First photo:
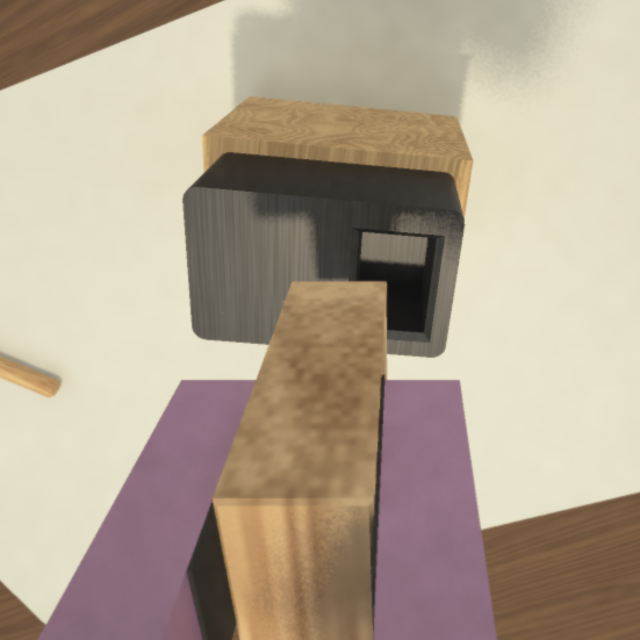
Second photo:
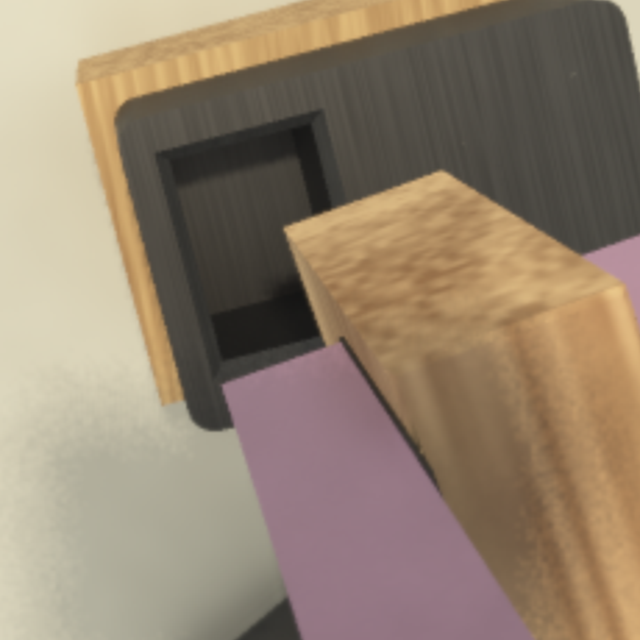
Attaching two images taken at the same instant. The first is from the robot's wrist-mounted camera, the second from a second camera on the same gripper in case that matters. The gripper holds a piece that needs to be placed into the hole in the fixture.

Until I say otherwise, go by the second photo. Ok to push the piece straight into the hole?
No. Twist the piece 5.5° clockwise, as seen from its tail end. Move the piece 12.4 mm left and 1.5 mm up in the image. Then slide it straight in.
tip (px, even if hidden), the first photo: x=342, y=338
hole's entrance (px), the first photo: x=392, y=288
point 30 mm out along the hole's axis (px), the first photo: x=390, y=351
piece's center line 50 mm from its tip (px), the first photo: x=310, y=530
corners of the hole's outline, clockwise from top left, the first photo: x=358, y=234, x=437, y=241, x=424, y=336, x=351, y=331
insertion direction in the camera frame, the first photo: [0.00, -0.42, 0.91]
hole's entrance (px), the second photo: x=268, y=246
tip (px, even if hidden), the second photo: x=401, y=312
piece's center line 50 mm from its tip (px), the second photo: x=532, y=461
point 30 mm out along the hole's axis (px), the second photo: x=299, y=295
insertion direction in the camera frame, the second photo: [0.00, -0.13, 0.99]
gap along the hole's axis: 32.8 mm
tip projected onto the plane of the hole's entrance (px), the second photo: x=350, y=256
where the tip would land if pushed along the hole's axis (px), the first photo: x=353, y=270
